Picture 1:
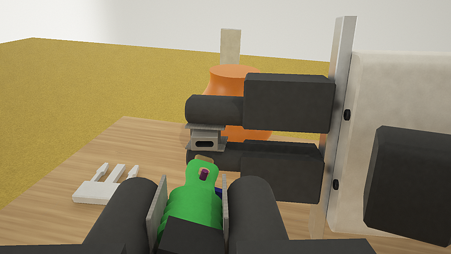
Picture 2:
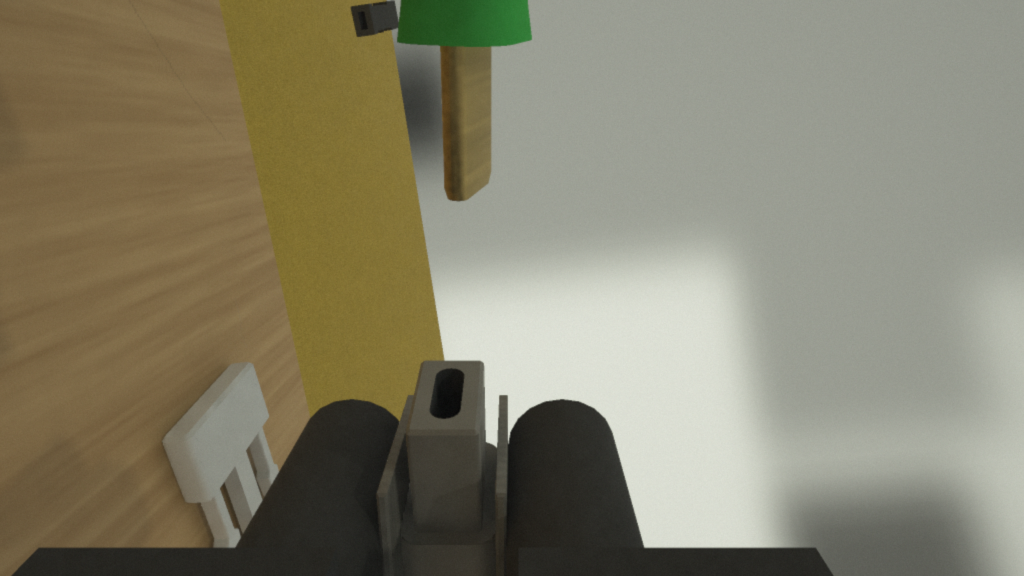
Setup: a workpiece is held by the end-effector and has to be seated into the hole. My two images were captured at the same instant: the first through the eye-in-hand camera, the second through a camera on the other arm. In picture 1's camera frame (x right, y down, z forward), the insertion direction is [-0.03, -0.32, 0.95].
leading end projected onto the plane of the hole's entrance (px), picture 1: [206, 138]
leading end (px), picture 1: [204, 158]
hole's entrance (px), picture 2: [447, 392]
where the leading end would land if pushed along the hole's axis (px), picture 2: [475, 397]
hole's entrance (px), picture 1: [204, 144]
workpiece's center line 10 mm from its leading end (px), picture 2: [467, 67]
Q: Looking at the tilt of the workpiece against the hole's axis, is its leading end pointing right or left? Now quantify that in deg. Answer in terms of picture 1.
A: 2 deg right
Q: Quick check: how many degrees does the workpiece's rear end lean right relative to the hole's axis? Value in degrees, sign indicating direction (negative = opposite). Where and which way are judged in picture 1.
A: -2
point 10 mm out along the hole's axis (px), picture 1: [203, 152]
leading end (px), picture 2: [468, 190]
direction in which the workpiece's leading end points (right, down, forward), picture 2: [-0.02, 0.91, 0.42]
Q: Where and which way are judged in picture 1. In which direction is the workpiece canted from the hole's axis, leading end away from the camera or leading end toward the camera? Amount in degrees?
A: 1 deg away
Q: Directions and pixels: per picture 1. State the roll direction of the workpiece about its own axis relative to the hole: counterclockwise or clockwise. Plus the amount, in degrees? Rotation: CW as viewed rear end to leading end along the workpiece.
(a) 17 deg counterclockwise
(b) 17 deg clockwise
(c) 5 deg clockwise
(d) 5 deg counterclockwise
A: b
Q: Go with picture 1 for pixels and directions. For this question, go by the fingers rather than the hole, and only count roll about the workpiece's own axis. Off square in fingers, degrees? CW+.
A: +18°
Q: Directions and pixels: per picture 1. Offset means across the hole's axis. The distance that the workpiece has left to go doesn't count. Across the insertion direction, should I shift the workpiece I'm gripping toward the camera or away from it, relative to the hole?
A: I should shift it away from the camera.
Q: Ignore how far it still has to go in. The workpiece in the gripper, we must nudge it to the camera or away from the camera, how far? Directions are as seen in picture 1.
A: Away from the camera, 3 mm.
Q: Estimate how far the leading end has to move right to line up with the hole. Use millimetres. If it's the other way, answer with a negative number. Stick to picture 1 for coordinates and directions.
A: -1
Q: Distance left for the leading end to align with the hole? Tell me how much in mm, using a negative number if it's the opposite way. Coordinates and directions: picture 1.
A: 1
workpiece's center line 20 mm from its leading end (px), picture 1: [200, 183]
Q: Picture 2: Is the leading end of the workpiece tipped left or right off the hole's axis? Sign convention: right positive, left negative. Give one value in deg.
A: -1
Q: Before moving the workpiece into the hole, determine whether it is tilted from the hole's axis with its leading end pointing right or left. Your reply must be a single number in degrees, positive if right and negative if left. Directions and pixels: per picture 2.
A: -1
